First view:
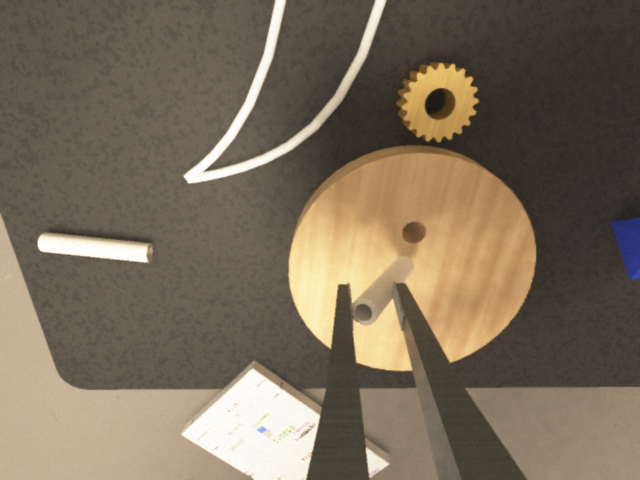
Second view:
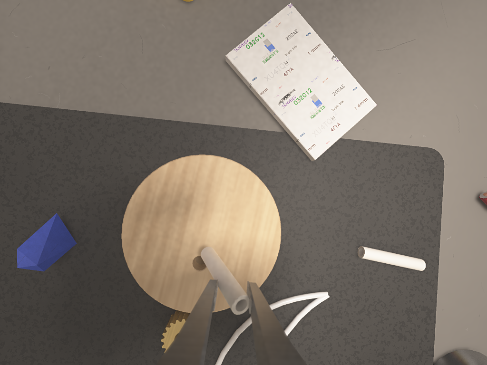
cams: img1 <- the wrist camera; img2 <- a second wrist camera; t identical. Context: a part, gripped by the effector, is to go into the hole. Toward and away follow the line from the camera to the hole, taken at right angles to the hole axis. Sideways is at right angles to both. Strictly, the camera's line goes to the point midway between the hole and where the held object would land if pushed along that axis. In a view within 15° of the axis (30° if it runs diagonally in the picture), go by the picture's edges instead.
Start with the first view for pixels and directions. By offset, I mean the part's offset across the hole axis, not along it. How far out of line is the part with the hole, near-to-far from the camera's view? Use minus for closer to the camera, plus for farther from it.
+8.5 mm
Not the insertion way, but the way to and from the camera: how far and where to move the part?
8.5 mm closer to the camera
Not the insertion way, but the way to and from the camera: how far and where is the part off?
8.5 mm too far from the camera
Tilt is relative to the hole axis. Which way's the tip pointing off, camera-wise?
Away from the camera.
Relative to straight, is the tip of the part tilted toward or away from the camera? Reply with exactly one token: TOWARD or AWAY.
AWAY
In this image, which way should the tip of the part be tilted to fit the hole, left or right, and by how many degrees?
Left, 18.2 degrees
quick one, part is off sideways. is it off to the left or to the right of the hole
to the left
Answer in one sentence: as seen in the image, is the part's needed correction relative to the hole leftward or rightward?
Its needed correction is rightward.
